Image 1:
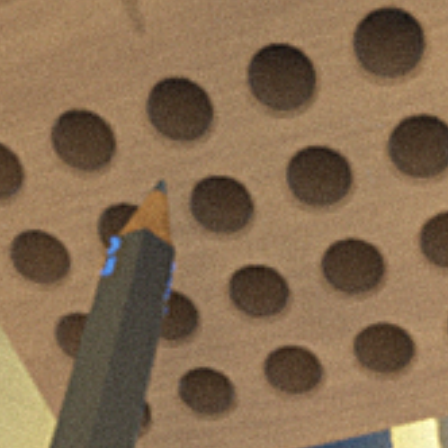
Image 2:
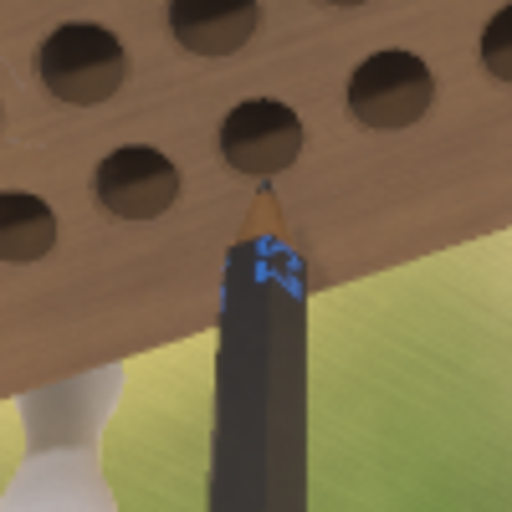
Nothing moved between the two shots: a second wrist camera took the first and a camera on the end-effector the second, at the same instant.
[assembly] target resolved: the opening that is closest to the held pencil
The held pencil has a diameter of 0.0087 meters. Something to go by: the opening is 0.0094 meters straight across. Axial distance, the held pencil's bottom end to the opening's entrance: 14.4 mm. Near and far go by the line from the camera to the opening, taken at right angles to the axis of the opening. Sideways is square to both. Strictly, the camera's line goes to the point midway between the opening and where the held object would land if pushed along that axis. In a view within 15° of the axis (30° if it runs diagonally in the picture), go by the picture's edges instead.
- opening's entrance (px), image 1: (178, 112)
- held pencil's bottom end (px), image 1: (162, 182)
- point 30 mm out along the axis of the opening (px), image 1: (131, 218)
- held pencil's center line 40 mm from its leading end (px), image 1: (113, 369)
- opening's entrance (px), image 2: (262, 142)
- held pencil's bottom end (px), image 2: (265, 182)
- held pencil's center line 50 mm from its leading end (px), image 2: (257, 471)
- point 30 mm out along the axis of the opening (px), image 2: (277, 291)
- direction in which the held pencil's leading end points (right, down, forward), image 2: [0.02, -0.69, 0.72]
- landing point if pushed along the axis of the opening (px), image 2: (258, 115)
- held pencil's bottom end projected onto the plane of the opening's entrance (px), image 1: (182, 134)

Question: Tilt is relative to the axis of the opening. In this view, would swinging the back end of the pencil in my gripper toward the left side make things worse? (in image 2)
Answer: Yes

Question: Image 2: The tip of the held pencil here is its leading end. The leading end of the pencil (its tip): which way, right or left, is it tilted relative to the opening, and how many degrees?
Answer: Right, 4°

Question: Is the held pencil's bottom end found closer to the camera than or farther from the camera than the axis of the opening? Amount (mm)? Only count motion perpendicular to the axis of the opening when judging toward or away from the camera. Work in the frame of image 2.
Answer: closer, 3 mm

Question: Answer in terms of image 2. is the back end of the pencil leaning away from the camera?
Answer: no

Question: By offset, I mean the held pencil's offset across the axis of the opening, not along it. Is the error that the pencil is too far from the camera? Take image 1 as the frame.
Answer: Yes

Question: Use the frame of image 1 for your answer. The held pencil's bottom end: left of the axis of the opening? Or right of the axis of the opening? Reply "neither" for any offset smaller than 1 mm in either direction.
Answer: right

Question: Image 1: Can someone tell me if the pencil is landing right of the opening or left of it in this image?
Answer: It's landing right of it.
